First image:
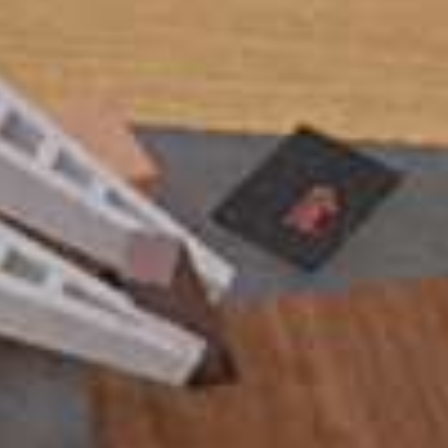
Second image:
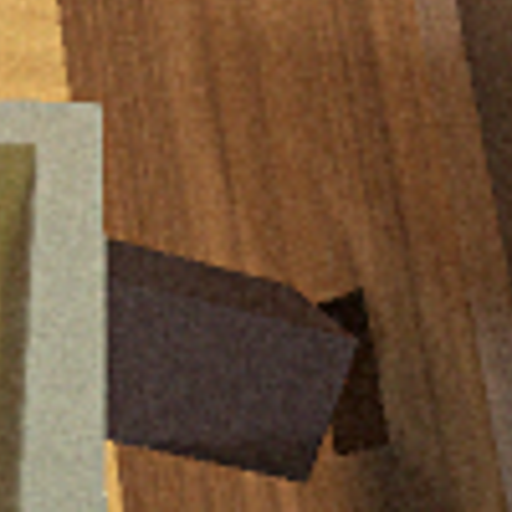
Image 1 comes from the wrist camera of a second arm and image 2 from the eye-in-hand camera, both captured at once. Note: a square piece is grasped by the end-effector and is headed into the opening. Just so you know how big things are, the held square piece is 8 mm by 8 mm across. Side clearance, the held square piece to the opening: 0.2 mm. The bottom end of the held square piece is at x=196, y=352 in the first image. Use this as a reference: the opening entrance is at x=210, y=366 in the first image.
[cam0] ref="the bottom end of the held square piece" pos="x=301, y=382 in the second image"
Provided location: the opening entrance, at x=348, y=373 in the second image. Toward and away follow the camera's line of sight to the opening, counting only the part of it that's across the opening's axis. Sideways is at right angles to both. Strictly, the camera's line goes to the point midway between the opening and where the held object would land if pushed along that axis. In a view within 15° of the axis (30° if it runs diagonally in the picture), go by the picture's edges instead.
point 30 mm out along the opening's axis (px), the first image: x=216, y=242
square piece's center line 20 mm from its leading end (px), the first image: x=174, y=308
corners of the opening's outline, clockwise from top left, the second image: x=310, y=306, x=362, y=287, x=389, y=445, x=335, y=457
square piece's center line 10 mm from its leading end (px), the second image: x=152, y=346
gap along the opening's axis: 4.0 mm
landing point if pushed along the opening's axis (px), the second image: x=366, y=371
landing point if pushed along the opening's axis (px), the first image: x=195, y=368
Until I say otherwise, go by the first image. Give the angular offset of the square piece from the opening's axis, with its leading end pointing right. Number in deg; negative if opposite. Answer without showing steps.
10
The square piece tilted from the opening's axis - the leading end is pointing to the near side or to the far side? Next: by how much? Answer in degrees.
far side, 20 deg
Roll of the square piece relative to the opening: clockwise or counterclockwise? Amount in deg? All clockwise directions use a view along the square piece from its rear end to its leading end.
clockwise, 28 deg
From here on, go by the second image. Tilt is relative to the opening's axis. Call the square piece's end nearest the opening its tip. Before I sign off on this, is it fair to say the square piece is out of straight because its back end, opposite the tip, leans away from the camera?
No
